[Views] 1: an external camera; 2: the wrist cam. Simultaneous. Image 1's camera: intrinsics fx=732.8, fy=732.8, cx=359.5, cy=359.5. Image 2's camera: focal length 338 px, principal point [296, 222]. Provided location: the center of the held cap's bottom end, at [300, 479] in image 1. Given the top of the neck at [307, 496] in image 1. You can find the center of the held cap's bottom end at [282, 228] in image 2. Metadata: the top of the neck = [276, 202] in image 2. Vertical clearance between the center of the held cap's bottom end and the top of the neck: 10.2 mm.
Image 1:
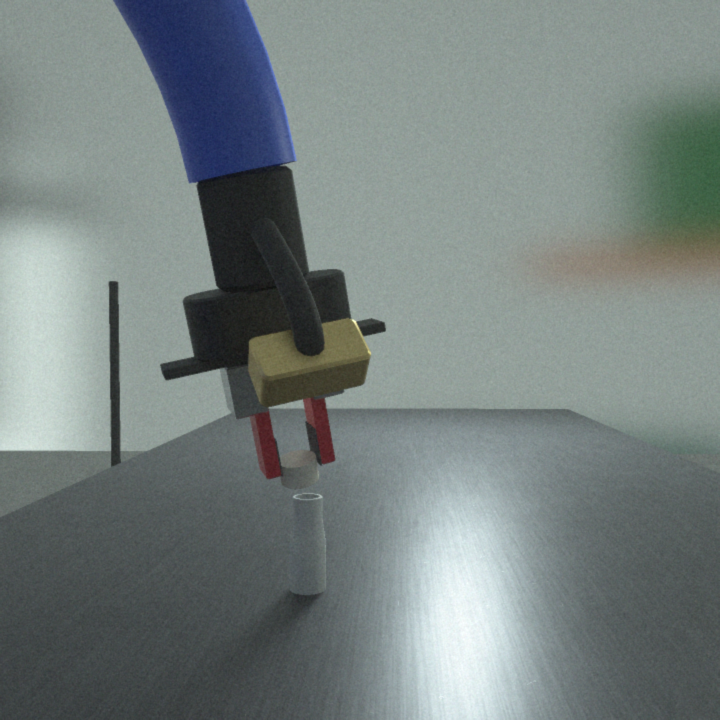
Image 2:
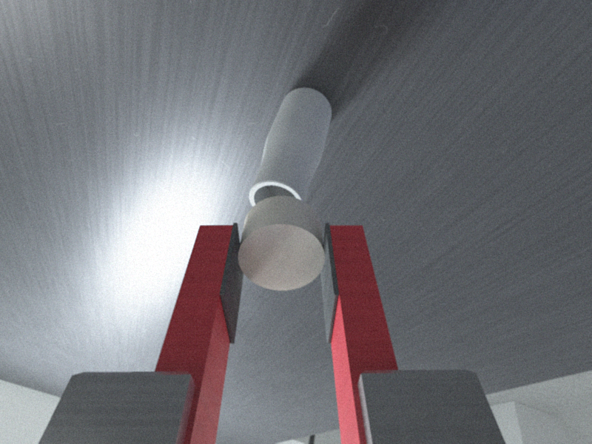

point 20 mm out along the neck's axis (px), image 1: [307, 463]
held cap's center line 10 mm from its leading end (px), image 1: [297, 464]
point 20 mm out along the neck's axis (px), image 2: [259, 252]
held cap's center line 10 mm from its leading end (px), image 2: [281, 249]
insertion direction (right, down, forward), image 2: [0.19, -0.73, 0.65]
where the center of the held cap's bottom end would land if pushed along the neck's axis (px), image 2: [289, 204]
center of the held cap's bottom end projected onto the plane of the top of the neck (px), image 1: [300, 497]
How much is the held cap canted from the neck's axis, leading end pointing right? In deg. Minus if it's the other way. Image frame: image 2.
-8
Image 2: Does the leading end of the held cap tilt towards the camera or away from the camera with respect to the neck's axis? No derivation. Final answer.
away
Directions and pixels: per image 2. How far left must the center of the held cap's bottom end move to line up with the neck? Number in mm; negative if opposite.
4.3
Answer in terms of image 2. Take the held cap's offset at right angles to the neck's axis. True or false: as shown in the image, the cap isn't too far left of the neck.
True
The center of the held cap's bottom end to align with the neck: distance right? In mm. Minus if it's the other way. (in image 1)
4.2
